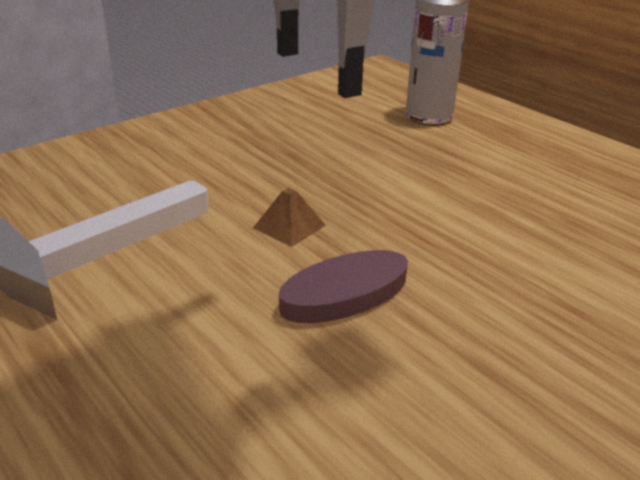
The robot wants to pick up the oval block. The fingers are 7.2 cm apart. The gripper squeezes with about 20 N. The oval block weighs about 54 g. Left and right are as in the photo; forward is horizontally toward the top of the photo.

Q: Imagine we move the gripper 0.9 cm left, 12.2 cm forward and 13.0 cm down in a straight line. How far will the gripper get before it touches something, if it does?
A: All the way
